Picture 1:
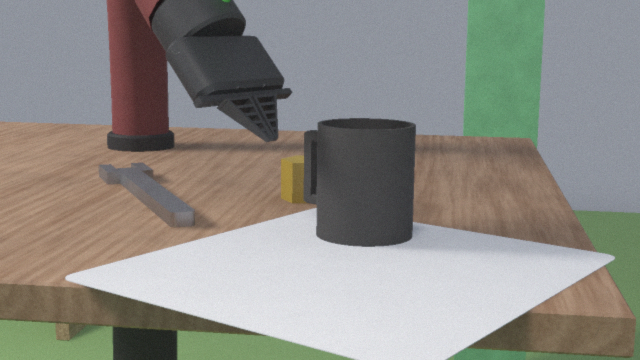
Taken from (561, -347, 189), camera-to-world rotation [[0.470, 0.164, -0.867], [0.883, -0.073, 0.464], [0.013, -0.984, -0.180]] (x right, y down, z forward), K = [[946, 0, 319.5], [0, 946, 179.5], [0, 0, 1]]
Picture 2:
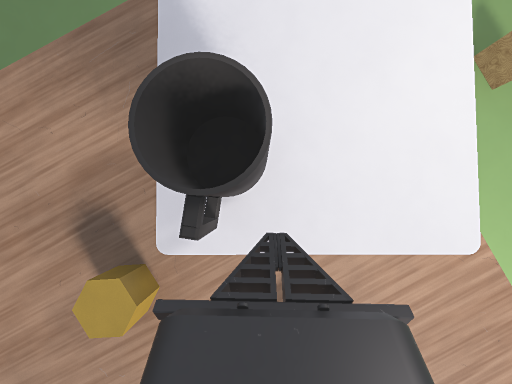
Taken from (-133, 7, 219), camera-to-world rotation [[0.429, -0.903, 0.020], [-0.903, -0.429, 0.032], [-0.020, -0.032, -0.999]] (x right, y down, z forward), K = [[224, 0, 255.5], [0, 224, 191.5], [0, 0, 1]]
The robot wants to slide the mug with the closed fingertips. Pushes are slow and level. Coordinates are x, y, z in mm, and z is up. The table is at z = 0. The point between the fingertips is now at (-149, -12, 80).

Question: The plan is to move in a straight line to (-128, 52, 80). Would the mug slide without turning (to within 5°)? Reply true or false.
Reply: false
